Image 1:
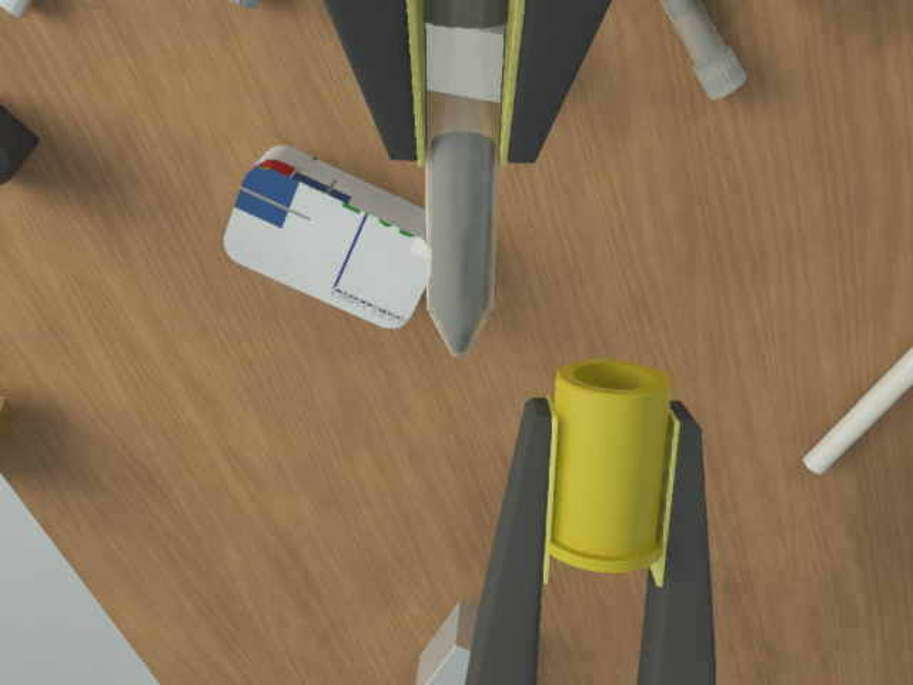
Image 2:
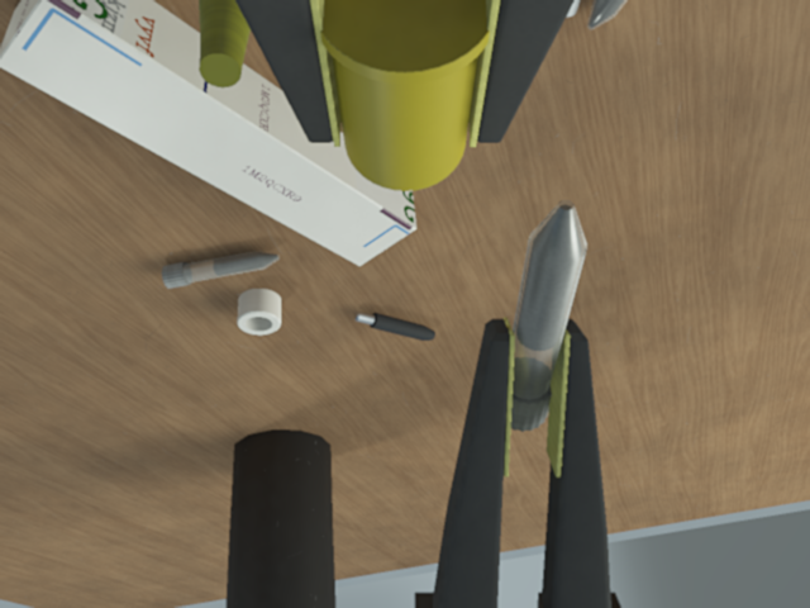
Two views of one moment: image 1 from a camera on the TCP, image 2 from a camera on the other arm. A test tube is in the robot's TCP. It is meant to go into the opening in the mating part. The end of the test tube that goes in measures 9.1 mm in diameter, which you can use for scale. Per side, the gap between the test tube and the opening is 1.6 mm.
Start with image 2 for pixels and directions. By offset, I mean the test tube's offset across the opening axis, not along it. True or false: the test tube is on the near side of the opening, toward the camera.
True

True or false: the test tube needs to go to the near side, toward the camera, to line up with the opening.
False

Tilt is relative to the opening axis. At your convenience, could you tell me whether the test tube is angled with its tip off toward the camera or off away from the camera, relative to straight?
Away

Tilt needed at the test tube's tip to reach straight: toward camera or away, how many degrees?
Toward, 19°

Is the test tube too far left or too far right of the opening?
right

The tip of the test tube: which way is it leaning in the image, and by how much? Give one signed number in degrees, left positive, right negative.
4°
